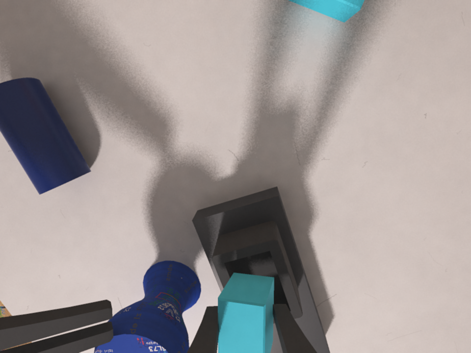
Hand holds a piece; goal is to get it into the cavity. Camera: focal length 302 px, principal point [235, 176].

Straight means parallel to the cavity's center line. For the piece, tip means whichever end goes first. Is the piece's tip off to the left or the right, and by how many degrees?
The right, 11°

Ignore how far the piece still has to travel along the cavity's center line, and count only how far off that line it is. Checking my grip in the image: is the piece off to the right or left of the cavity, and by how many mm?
Left, 2.1 mm

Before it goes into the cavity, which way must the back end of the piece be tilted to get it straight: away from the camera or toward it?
The back end must be tilted 9° away from the camera.

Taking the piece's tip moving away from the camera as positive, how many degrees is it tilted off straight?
9°

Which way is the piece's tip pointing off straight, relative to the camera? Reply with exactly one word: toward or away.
away

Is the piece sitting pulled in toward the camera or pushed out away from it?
Pushed out away from the camera, 5.7 mm.

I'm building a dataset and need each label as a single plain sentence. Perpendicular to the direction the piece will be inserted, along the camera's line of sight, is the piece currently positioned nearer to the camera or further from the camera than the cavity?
It is positioned further from the camera.

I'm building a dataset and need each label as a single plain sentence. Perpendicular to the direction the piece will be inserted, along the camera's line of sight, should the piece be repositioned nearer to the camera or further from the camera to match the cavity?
It should be repositioned nearer to the camera.

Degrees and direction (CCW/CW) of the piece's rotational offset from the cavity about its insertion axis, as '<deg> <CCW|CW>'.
18 CW

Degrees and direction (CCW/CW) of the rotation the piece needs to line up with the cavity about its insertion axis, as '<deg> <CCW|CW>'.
18 CCW

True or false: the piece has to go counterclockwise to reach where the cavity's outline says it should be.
True.
